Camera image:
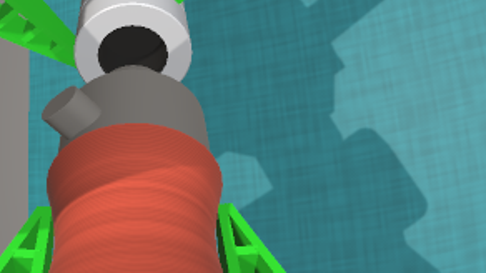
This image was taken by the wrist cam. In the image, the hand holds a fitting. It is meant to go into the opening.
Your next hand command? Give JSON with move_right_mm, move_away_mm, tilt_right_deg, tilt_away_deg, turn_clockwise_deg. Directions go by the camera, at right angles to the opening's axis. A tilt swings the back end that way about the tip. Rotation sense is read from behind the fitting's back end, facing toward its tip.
{"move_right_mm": 0.0, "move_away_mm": 0.0, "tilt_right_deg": 0, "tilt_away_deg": 0, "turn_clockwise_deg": 0}
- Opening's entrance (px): (132, 55)
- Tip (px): (133, 93)
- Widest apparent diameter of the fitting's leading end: 69 px
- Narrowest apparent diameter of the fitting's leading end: 55 px
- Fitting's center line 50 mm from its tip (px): (135, 258)
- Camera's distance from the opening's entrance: 16.3 cm
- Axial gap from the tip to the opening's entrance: 17.3 mm
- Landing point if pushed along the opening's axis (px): (132, 55)
